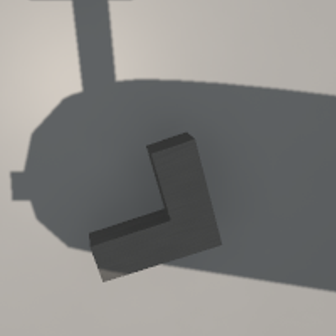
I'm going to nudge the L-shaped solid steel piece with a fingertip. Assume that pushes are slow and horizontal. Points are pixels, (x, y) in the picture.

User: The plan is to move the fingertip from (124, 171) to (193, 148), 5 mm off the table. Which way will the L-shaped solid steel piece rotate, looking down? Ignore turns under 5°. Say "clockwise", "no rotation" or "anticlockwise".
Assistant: clockwise
